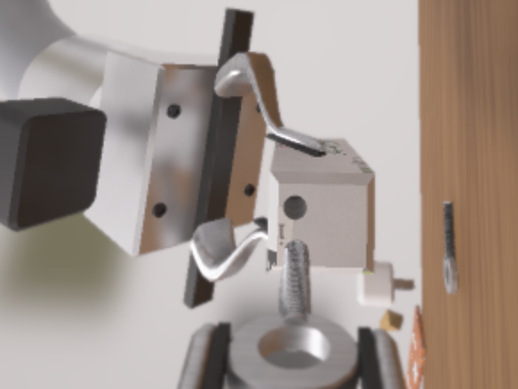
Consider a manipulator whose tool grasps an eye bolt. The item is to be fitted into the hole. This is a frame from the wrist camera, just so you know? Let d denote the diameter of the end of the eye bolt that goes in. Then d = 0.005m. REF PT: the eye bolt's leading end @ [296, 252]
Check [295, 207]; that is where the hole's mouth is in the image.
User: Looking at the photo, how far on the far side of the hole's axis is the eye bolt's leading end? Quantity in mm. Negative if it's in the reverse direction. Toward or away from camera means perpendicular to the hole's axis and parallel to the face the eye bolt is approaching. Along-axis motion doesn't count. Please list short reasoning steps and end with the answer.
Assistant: Tip at [296, 252], hole at [295, 207]
Gap along the axis ≈ 25.3 mm
Pushed straight in, it lands at [294, 213]
Its miss has a component of 6.1 px away from the camera
Scale that way ≈ 4.19 px/mm
Offset = 6.1 / 4.19 = 1.5 mm
Answer: 1.5

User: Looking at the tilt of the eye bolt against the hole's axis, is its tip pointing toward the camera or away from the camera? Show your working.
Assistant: If it were straight, the eye bolt would be seen about 20° from end-on
It's seen about 22° from end-on
Its tail end leans 22 - 20 = 2° away from the camera, so its tip points toward the camera
Answer: toward

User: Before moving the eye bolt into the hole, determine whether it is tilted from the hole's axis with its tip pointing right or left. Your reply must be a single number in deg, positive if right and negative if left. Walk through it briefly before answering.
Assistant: Tip at [296, 252]
30 mm back along its center line: [293, 347]
If it were straight, that would be at [300, 339]
The difference has a component of 6.8 px left
At about 7.8 px/mm, that's 6.8 / 7.8 = 0.9 mm
Its tail end leans asin(0.9 / 30) = 2° that way, so its tip points right
Answer: 2

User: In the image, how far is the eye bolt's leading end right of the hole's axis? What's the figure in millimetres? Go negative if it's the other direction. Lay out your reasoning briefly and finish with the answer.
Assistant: Tip at [296, 252], hole at [295, 207]
Gap along the axis ≈ 25.3 mm
Pushed straight in, it lands at [294, 213]
Its miss has a component of 0.7 px left
Scale that way ≈ 4.07 px/mm
Offset = 0.7 / 4.07 = 0.2 mm
Answer: -0.2

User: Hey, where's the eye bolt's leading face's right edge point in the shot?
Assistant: [308, 251]

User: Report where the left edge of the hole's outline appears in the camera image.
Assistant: [283, 208]

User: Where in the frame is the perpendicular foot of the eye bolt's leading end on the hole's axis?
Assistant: [296, 244]
